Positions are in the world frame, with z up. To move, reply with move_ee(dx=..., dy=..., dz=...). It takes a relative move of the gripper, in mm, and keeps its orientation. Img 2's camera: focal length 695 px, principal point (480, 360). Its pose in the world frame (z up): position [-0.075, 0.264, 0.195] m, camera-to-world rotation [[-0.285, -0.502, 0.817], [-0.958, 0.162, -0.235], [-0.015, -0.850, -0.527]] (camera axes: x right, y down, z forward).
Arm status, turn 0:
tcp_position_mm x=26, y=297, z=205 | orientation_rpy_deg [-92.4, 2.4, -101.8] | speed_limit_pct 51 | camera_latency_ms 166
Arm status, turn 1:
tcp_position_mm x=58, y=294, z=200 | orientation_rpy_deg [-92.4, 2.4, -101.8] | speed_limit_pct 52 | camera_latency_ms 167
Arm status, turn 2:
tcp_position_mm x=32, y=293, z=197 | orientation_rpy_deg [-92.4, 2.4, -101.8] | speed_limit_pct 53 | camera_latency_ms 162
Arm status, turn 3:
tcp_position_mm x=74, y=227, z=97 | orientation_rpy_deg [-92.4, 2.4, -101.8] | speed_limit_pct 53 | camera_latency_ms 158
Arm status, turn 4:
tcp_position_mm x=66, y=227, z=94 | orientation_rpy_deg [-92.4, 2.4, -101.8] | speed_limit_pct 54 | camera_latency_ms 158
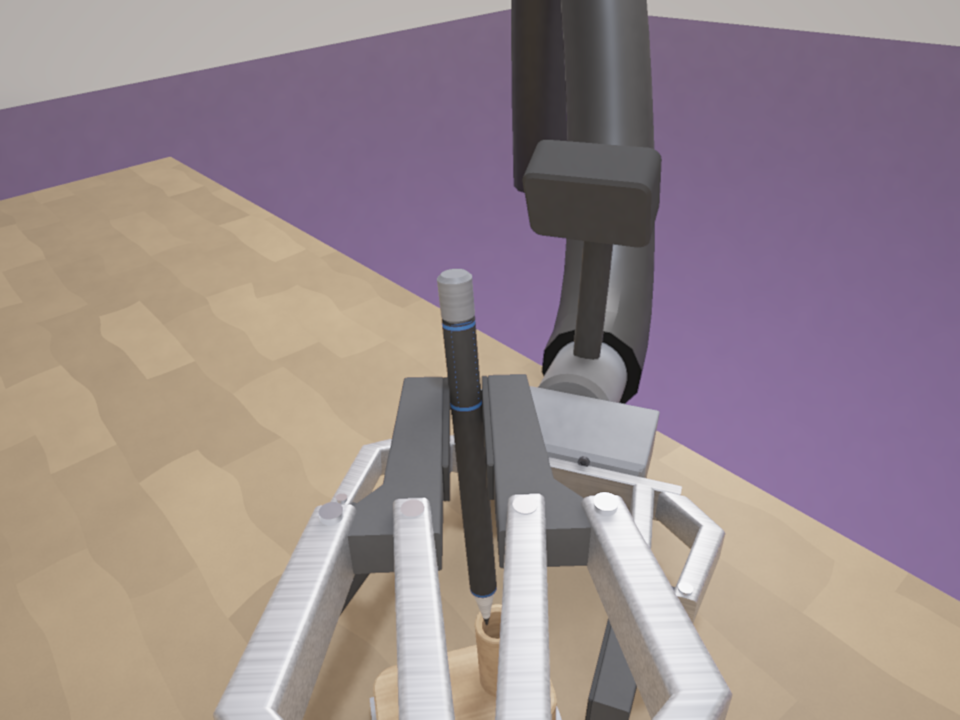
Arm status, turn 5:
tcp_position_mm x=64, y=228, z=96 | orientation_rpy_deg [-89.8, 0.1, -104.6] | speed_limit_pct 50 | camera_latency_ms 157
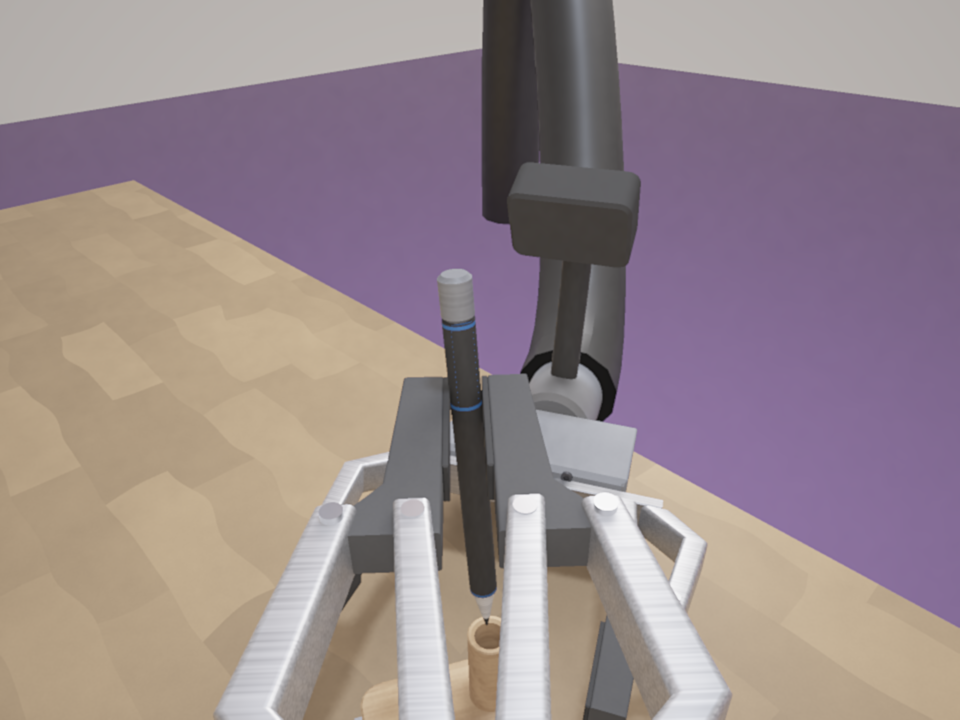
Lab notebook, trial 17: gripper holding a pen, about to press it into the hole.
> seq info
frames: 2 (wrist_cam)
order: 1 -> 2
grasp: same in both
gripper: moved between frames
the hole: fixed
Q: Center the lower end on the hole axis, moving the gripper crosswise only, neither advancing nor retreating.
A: move_ee(dx=2, dy=-2, dz=0)
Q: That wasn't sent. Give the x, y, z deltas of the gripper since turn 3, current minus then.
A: x=-10, y=1, z=-1
